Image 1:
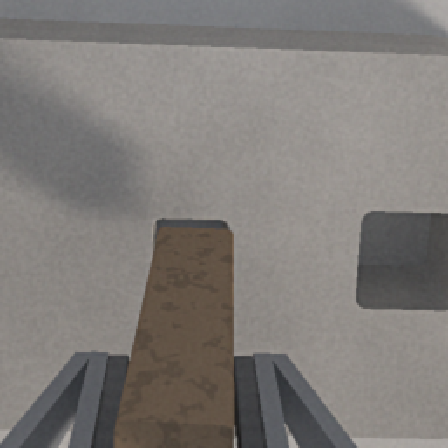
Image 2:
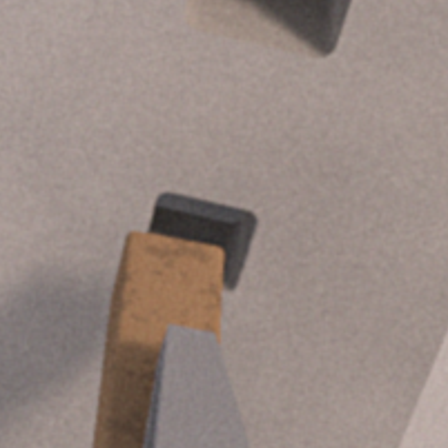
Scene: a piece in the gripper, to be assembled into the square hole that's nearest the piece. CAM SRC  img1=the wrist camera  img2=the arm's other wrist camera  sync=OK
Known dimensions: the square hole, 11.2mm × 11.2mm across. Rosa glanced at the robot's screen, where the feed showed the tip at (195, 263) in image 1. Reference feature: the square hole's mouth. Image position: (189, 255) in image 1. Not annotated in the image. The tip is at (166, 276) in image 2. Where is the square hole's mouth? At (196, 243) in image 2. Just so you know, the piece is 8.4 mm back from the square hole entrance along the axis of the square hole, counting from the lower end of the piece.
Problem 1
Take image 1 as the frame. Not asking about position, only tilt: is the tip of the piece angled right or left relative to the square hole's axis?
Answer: Right

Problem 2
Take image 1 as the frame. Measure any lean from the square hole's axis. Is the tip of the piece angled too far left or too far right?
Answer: Too far right

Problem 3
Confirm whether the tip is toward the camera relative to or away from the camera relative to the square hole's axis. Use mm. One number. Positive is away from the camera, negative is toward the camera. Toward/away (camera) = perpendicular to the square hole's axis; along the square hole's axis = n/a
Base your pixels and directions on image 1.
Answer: -3

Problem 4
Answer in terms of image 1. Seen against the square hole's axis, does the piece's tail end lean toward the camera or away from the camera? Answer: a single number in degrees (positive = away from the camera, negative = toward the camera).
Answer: 2

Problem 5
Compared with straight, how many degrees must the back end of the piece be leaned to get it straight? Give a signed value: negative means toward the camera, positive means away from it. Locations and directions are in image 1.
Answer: -2°
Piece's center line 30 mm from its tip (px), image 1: (179, 417)
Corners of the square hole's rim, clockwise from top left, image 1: (153, 218), (229, 220), (225, 291), (151, 289)
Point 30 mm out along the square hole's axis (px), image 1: (189, 380)
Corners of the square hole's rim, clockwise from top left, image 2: (158, 190), (259, 214), (233, 295), (136, 272)
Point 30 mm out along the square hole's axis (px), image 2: (177, 416)
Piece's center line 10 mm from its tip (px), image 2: (161, 337)
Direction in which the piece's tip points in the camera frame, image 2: [0.10, -0.60, 0.79]
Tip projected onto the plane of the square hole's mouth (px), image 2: (172, 233)
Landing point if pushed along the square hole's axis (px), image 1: (194, 236)
